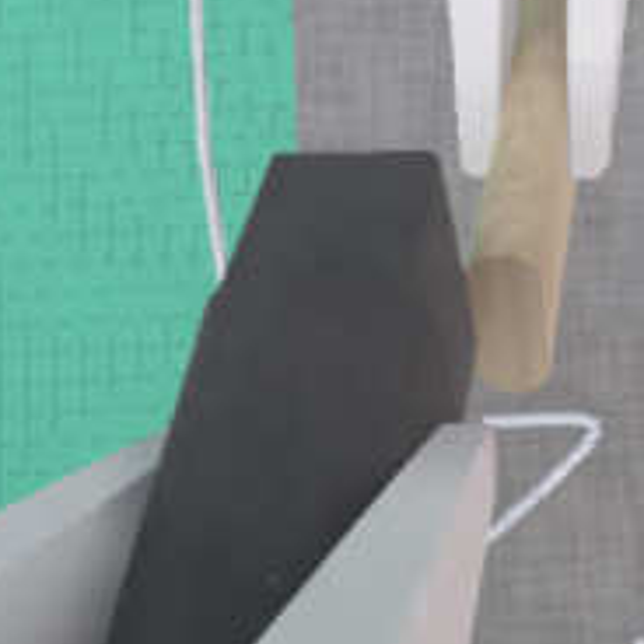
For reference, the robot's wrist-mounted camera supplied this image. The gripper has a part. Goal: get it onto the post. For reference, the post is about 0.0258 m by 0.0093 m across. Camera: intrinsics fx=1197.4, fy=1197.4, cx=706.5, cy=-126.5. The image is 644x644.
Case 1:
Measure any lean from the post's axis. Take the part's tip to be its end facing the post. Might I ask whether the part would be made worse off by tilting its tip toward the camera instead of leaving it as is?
Yes
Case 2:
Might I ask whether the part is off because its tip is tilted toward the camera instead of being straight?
Yes
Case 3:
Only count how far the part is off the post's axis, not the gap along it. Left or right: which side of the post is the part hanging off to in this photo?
left
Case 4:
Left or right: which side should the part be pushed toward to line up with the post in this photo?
right
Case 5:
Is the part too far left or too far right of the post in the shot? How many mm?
Left, 16.4 mm
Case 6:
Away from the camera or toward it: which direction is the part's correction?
Away from the camera.
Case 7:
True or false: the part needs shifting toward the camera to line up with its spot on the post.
False
